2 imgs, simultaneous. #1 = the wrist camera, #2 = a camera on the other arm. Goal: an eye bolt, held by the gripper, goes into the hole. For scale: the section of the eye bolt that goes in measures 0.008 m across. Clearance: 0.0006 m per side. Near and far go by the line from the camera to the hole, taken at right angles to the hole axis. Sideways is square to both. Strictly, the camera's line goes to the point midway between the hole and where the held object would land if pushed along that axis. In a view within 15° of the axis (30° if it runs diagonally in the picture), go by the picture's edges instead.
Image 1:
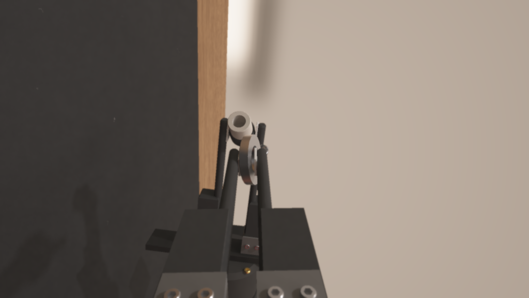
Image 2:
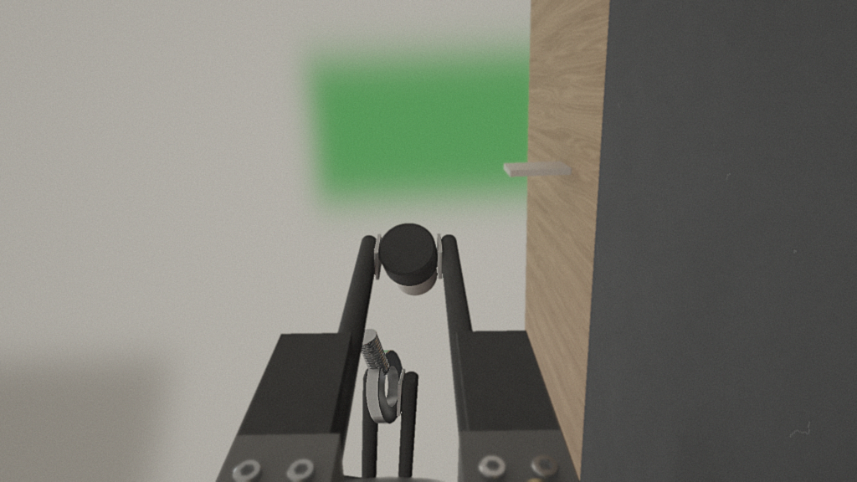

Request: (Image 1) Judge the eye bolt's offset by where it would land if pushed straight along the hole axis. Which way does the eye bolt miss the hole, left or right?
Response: right
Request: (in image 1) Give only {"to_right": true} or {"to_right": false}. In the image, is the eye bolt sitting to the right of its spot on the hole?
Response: {"to_right": true}
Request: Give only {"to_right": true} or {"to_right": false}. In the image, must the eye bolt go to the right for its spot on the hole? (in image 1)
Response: {"to_right": false}
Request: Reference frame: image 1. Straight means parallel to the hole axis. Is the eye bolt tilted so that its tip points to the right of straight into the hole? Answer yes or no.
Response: yes
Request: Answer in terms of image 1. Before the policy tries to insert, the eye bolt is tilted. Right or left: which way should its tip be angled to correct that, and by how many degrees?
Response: Left, 17.4 degrees
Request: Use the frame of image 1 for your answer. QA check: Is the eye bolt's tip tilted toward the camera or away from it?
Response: The tip is tilted 27.6° away from the camera.
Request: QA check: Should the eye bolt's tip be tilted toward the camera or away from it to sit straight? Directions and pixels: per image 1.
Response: The tip should be tilted 27.6° toward the camera.
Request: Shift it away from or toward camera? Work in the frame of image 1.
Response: Away
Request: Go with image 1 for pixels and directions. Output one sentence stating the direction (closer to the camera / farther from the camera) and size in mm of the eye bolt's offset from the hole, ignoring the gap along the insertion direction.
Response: The eye bolt is 25.5 mm closer to the camera.
